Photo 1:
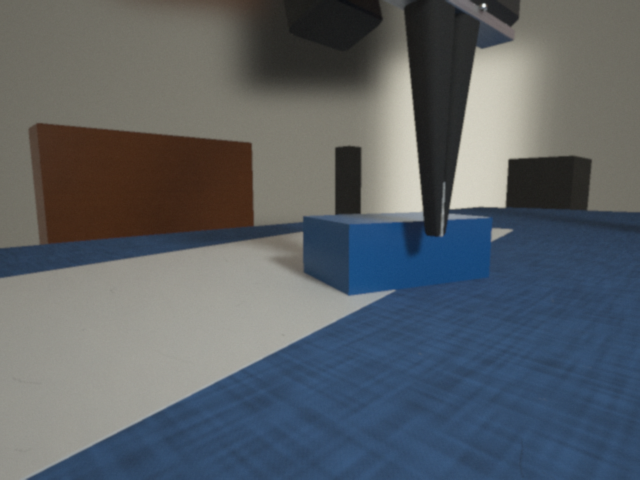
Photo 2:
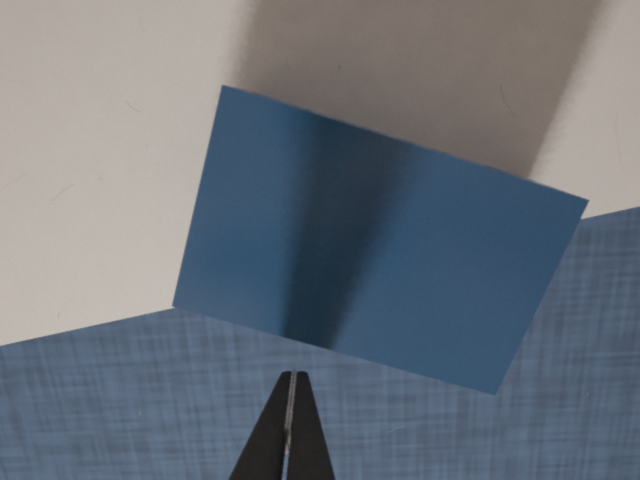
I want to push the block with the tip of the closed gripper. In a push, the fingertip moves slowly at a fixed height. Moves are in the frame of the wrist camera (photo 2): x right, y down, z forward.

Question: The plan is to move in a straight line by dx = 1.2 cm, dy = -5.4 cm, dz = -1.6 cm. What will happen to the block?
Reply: It slides, and turns clockwise by about 30° (seen from above).

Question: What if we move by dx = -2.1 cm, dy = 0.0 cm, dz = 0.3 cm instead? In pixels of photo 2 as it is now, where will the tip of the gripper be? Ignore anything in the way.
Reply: [228, 376]

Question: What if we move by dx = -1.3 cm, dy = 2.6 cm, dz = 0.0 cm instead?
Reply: [253, 465]

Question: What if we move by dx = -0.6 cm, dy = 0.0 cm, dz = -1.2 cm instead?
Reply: [270, 393]

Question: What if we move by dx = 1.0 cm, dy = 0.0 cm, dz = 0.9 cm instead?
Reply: [328, 370]
